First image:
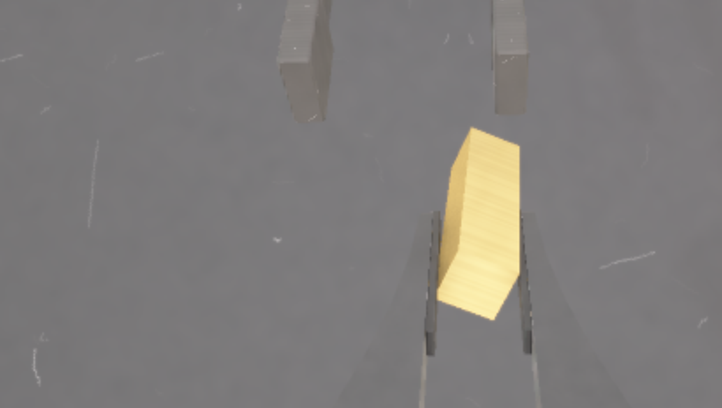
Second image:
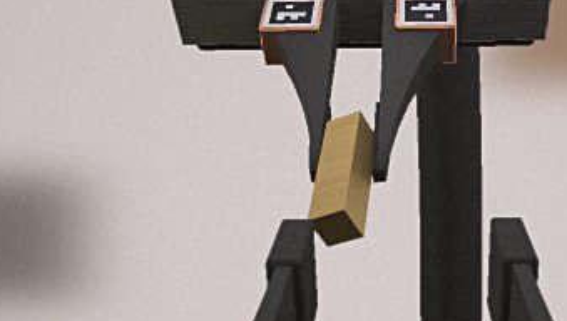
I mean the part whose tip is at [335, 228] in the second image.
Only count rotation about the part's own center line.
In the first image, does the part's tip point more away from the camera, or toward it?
away

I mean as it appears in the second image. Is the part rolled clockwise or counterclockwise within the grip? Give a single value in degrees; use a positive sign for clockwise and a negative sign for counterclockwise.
-24

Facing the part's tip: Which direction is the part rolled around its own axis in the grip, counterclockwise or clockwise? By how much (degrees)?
counterclockwise, 24 deg

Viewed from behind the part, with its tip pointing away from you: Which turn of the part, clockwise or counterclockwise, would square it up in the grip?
counterclockwise

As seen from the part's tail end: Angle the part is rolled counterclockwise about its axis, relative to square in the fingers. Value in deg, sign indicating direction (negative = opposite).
-24

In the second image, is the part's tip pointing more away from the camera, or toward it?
toward
